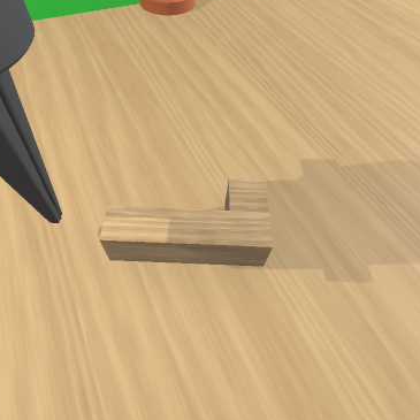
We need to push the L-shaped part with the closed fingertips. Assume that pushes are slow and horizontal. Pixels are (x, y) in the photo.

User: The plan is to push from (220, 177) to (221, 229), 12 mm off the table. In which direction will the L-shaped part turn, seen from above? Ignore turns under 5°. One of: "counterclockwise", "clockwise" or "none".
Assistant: clockwise
